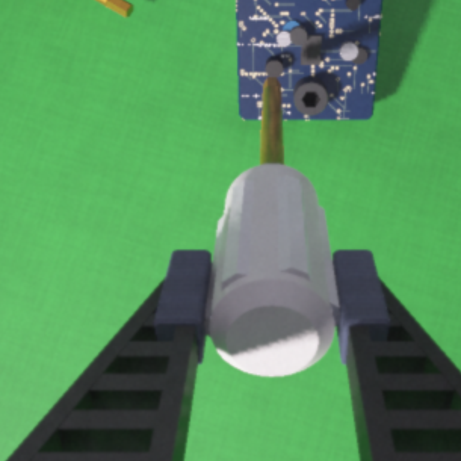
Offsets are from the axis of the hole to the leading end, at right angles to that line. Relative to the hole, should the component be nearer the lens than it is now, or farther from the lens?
Farther
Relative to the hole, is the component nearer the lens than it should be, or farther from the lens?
Nearer
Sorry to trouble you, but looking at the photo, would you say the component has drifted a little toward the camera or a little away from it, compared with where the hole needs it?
toward
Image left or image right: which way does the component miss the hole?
Image left
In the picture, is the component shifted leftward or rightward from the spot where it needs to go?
It's shifted leftward.
